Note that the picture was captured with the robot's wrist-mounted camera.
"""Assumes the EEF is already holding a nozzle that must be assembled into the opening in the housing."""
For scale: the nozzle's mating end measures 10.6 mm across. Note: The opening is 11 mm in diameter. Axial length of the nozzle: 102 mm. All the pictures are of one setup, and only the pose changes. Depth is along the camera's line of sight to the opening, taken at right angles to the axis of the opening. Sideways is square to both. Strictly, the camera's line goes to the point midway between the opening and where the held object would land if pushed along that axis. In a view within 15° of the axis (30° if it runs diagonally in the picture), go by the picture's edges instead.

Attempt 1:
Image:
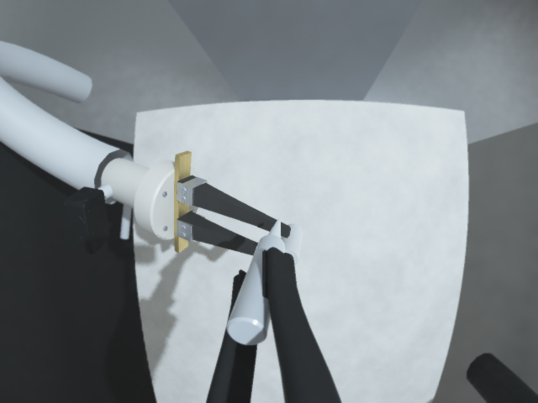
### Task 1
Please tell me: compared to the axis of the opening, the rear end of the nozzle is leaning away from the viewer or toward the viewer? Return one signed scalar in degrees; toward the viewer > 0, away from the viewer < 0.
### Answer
3.0

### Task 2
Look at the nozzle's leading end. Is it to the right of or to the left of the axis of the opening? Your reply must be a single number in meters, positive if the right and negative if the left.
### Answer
-0.0124

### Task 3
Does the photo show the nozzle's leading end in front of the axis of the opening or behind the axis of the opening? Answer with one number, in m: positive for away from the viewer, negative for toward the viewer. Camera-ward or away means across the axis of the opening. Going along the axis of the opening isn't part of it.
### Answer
-0.0294

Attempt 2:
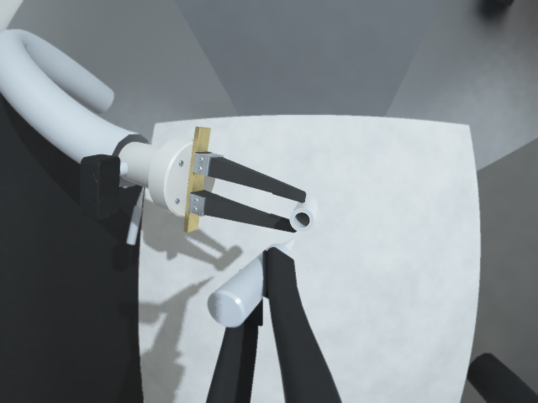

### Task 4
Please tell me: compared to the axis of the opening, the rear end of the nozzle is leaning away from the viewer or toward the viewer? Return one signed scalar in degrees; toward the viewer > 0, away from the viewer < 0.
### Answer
2.7

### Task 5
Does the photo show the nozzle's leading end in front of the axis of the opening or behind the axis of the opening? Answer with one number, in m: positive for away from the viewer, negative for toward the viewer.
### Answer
0.0128

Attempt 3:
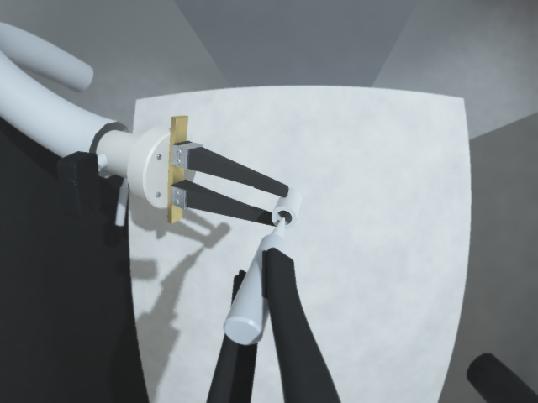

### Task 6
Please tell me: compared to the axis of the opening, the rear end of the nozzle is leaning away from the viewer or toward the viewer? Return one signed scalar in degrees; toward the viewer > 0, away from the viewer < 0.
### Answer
0.0

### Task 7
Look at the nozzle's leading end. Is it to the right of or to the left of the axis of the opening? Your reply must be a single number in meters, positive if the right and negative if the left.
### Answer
0.0000

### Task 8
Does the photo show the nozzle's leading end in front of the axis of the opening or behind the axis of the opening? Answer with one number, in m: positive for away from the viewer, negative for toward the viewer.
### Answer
0.0000

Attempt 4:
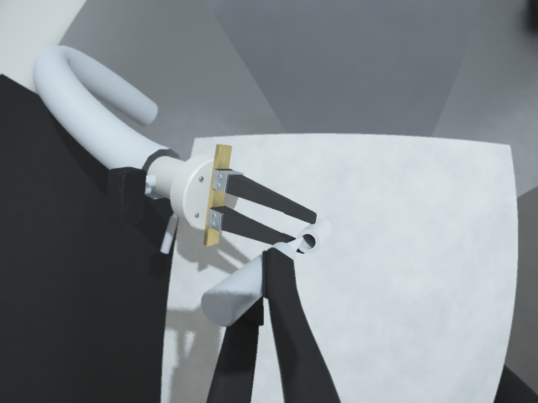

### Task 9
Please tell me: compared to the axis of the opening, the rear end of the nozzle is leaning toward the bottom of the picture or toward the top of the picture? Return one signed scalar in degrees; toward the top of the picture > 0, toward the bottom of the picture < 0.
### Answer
0.0

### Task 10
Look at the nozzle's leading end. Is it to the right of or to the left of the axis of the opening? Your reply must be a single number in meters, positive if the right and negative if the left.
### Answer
-0.0031

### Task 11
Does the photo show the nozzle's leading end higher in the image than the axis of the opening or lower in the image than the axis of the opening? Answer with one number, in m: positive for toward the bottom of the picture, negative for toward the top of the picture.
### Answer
-0.0030
